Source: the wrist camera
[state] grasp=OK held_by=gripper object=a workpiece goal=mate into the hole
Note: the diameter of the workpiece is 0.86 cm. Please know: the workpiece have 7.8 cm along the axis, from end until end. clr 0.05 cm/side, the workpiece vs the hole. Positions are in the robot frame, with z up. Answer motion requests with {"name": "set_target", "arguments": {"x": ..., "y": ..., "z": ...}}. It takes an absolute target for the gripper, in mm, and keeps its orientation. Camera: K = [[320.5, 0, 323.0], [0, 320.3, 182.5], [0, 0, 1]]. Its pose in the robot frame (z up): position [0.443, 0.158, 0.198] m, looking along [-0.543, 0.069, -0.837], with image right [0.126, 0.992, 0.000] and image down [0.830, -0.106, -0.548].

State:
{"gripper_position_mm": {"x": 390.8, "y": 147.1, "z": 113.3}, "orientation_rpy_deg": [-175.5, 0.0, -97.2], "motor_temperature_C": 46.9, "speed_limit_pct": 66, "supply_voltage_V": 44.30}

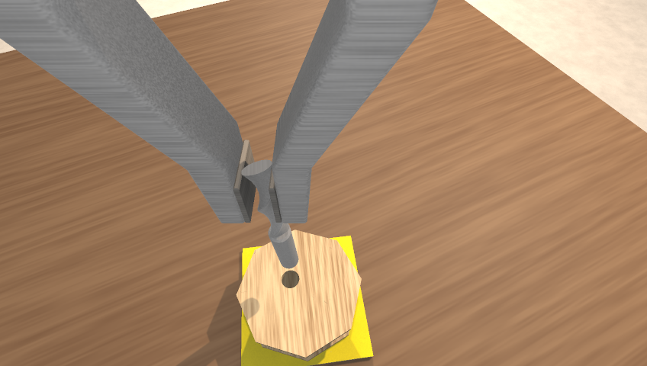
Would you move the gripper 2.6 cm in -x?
{"name": "set_target", "arguments": {"x": 364.8, "y": 147.1, "z": 113.3}}

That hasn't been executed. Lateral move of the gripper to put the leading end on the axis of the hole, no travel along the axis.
{"name": "set_target", "arguments": {"x": 391.6, "y": 145.1, "z": 113.3}}
